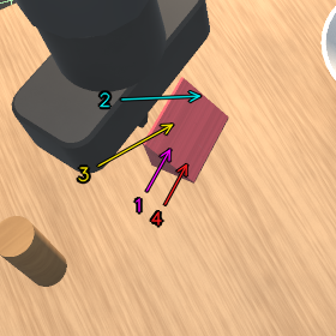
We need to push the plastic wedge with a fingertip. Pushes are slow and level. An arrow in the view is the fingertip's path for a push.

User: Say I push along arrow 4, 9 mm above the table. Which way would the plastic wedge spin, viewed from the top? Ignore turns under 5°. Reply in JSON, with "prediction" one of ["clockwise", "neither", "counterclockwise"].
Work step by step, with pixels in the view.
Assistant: The push goes from (164, 204) to (186, 165).
In the view, it goes mostly up.
The center of mass is at (182, 131).
The push's line passes right of the center of mass.
Pushing up, right of the center of mass, turns it counterclockwise.
Answer: {"prediction": "counterclockwise"}
